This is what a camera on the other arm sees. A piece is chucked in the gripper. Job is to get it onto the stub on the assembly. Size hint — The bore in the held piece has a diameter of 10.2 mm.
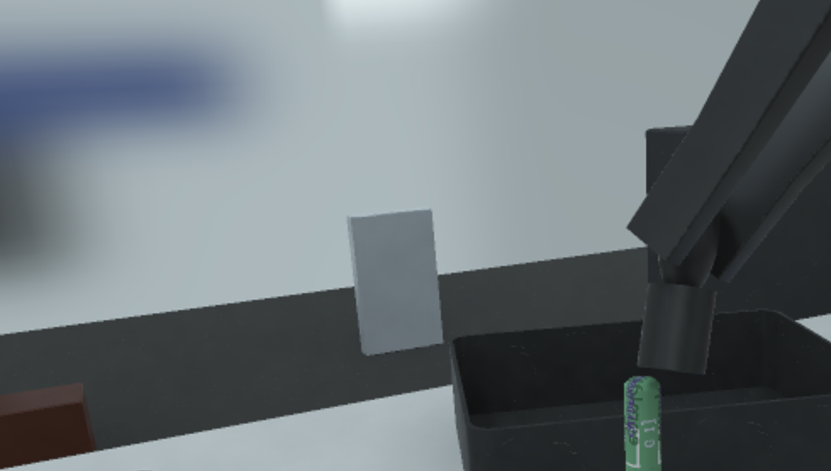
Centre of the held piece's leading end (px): x=670, y=370
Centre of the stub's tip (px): x=641, y=380
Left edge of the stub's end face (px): x=628, y=380
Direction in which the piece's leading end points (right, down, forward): [-0.13, 0.99, 0.02]
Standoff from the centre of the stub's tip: 4.1 mm
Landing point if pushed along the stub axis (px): x=670, y=385
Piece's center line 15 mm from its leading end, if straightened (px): x=670, y=312
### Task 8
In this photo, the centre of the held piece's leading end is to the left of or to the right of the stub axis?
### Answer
Right
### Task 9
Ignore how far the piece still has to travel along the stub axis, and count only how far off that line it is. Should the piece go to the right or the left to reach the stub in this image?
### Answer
The left
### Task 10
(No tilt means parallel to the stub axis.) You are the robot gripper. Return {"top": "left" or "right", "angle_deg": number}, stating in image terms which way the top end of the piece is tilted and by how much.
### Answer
{"top": "right", "angle_deg": 8}
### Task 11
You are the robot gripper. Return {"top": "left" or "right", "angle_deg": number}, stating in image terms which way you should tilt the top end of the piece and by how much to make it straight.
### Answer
{"top": "left", "angle_deg": 8}
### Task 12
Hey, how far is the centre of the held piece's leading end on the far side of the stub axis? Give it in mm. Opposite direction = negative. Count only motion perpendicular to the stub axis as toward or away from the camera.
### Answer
-4.7
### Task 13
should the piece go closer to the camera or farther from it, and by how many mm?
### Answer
farther from the camera, 4.7 mm
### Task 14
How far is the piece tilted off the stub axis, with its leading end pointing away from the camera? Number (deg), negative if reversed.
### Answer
-18
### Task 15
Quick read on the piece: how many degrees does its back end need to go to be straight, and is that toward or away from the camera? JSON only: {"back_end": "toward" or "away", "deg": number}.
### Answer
{"back_end": "toward", "deg": 18}
